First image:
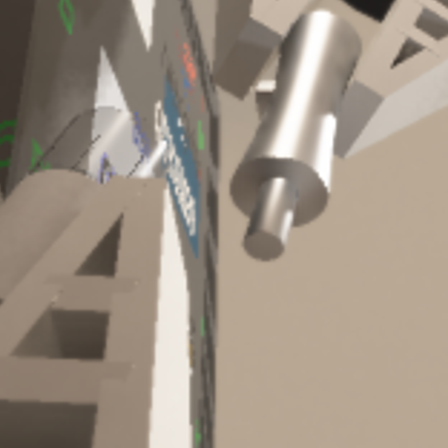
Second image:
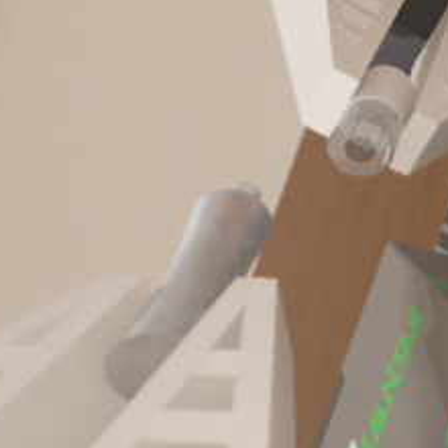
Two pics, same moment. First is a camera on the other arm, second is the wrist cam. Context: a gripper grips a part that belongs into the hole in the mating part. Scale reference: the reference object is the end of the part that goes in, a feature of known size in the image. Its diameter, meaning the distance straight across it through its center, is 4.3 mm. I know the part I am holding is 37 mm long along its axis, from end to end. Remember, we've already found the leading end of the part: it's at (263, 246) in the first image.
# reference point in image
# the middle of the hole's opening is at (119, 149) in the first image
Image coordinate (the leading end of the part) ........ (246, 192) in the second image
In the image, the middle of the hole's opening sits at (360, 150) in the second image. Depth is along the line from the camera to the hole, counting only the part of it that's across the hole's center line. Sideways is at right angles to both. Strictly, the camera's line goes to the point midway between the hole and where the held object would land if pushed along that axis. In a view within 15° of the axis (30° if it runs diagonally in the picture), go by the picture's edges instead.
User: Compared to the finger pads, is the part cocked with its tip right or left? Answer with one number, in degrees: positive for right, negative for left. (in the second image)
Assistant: -10
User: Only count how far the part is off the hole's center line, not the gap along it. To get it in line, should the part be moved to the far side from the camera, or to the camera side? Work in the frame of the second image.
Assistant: To the camera side, 13.8 mm.
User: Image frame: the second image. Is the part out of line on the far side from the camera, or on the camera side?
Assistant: On the far side from the camera, 13.8 mm.
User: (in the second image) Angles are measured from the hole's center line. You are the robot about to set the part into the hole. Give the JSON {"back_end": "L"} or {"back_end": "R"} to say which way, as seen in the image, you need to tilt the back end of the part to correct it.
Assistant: {"back_end": "L"}
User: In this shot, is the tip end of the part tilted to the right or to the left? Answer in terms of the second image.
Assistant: It's tilted to the left.
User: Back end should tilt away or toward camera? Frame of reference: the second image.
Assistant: away
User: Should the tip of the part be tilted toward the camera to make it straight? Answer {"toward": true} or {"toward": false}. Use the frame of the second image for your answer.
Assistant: {"toward": true}
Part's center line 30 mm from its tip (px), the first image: (313, 76)
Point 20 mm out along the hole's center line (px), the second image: (328, 223)
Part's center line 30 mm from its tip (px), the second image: (183, 326)
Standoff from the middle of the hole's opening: 0.0026 m
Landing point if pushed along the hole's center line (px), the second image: (252, 183)
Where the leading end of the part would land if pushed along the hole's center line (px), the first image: (255, 264)
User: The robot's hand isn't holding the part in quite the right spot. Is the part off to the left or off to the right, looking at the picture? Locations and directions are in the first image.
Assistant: It's off to the right.
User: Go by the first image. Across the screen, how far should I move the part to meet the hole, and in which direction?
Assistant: 16.8 mm to the left
